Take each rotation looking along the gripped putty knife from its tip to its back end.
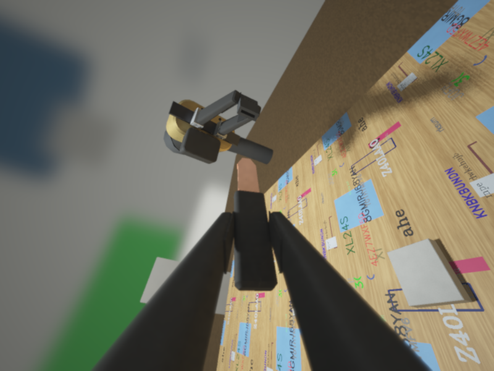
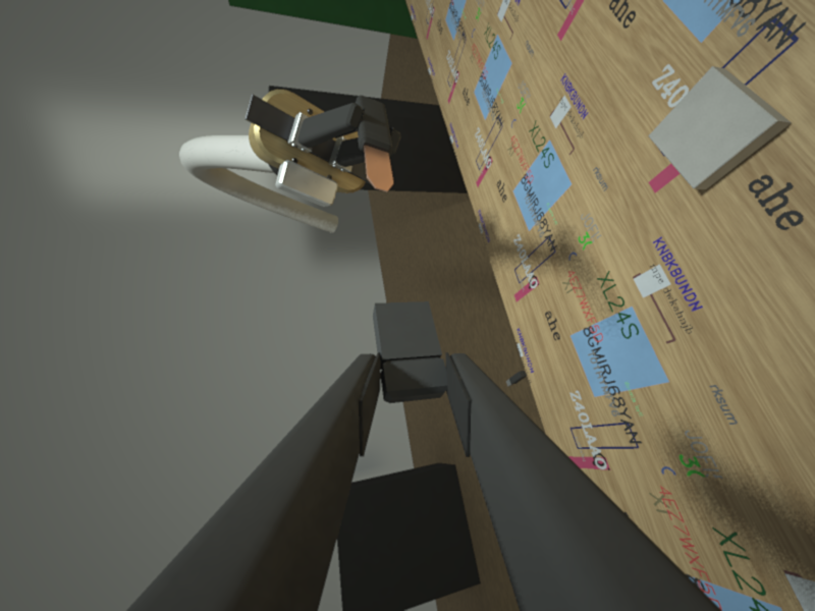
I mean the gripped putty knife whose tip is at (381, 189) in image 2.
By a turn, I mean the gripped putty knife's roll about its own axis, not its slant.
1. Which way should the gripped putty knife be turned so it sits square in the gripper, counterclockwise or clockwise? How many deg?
Clockwise, 14 degrees

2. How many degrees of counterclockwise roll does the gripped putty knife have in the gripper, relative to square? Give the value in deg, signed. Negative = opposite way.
14

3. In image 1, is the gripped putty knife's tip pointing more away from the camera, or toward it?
Away
